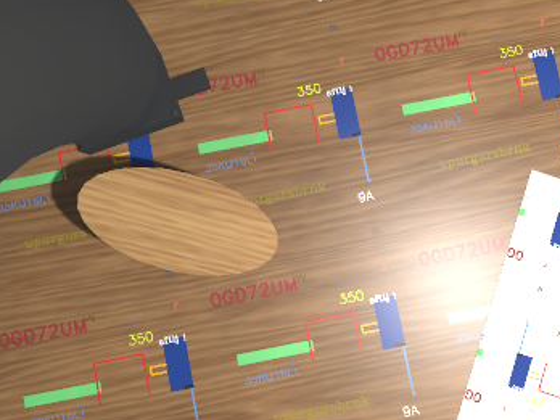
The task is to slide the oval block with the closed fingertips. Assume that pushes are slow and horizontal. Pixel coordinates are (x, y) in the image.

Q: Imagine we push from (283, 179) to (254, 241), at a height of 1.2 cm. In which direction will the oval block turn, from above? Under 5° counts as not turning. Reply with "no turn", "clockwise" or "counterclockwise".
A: clockwise
